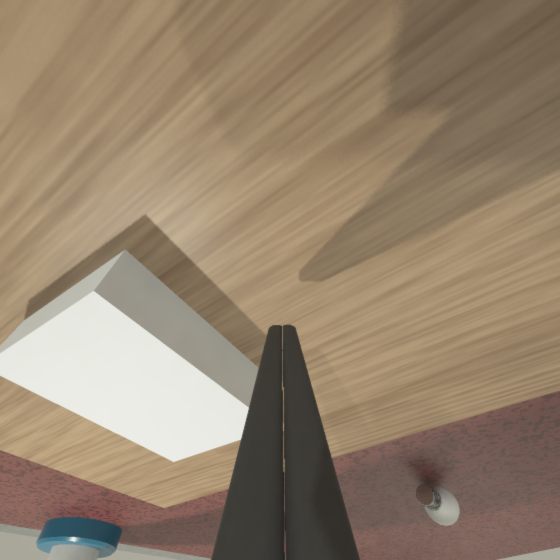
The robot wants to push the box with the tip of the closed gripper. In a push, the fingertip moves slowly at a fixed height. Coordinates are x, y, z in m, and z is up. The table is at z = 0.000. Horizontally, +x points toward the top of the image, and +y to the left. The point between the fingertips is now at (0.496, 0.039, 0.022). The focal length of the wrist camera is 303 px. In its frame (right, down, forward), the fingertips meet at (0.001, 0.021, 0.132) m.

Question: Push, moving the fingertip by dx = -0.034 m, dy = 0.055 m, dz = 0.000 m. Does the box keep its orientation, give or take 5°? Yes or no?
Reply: Yes

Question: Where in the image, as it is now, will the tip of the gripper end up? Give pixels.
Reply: (172, 376)

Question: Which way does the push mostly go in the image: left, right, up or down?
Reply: left

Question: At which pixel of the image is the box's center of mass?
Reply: (154, 376)

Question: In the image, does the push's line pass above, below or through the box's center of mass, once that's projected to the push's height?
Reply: Through it
